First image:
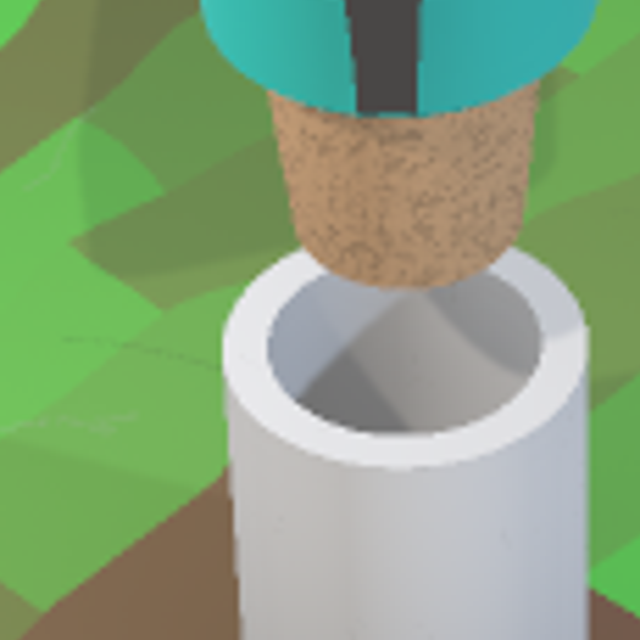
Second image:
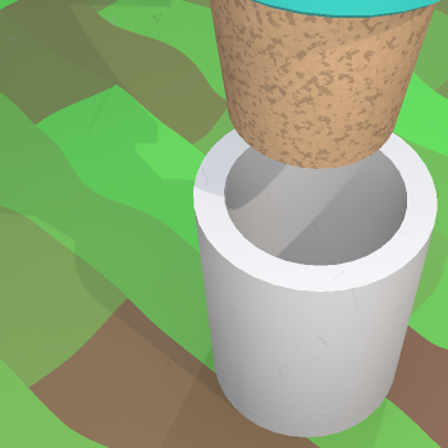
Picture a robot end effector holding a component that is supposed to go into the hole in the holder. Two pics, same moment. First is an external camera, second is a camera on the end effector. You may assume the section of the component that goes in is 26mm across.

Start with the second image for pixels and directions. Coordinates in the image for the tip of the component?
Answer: (312, 106)
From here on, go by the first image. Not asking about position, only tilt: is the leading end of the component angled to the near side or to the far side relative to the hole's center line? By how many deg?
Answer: 1.2° to the far side
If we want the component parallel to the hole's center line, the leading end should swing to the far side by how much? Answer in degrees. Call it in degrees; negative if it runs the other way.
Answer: -1.2
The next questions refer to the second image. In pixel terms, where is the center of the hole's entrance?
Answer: (316, 192)
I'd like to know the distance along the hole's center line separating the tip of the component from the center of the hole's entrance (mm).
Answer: 15
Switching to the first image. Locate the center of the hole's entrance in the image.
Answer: (404, 343)
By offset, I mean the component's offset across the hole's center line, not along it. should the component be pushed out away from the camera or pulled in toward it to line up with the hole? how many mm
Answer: pulled in toward the camera, 1 mm
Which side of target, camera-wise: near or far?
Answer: Far.
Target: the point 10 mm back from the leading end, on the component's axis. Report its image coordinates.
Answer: (405, 130)
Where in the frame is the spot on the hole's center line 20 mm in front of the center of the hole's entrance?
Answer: (399, 182)
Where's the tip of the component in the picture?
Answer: (408, 212)
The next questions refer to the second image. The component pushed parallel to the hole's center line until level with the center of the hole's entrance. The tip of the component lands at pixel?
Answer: (308, 188)
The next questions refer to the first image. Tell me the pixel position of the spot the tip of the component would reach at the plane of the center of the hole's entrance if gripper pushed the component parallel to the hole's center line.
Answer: (412, 335)
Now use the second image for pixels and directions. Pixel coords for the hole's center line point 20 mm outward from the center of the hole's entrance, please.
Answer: (323, 81)
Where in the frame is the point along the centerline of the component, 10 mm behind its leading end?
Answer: (318, 40)
